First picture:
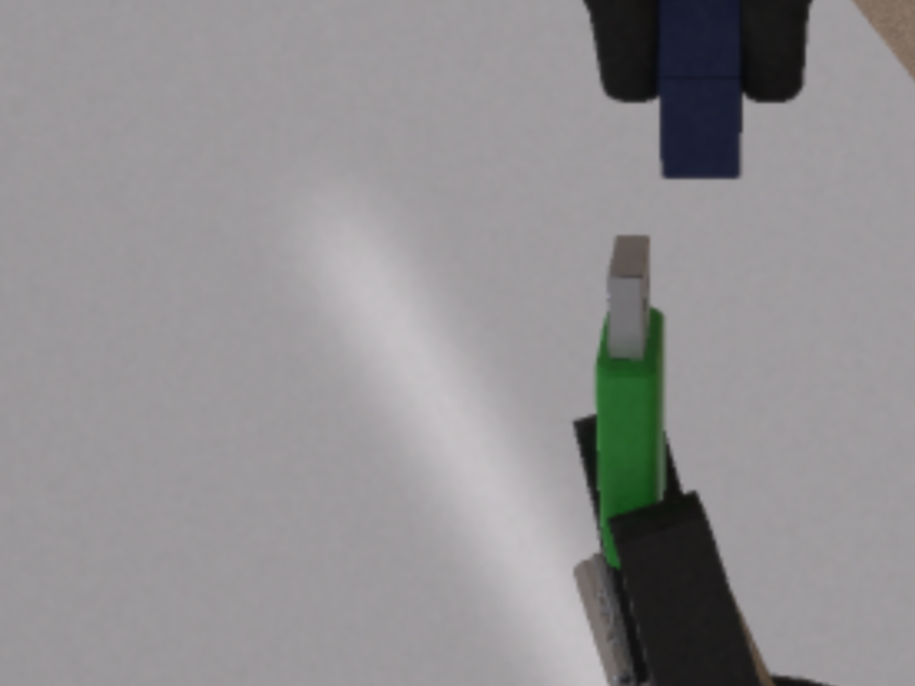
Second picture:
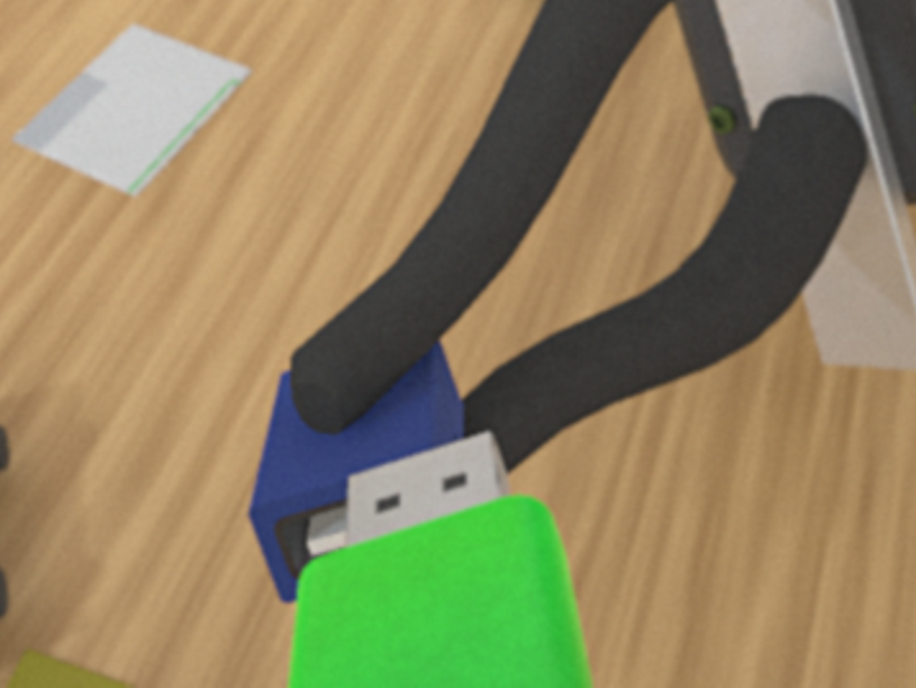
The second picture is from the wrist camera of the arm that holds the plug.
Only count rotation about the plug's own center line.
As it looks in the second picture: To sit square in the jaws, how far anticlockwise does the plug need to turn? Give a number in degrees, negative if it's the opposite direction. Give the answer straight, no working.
-17.8
